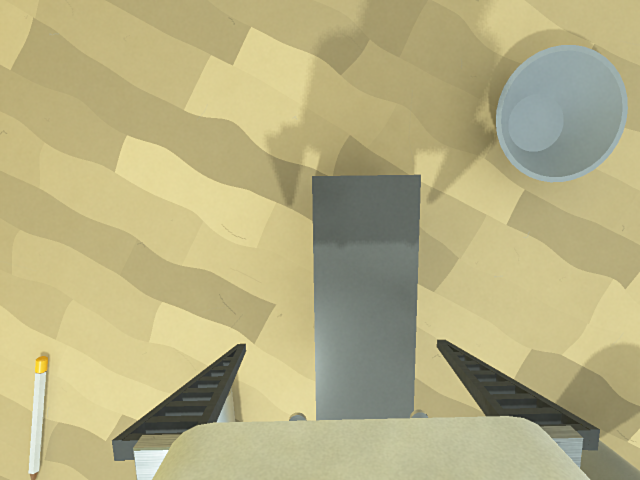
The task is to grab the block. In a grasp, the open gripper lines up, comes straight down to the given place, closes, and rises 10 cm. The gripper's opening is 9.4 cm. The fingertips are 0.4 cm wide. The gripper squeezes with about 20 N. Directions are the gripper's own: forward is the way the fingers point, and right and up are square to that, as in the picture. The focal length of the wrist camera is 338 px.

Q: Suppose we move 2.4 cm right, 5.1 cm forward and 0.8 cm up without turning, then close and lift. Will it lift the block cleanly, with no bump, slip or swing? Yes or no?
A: Yes

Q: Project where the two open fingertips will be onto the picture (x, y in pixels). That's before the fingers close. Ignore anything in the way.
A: [300, 297] and [447, 294]

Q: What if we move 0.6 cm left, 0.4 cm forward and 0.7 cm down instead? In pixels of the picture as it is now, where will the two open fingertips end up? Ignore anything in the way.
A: [236, 356] and [421, 352]

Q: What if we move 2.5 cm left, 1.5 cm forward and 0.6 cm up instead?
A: [204, 324] and [380, 320]
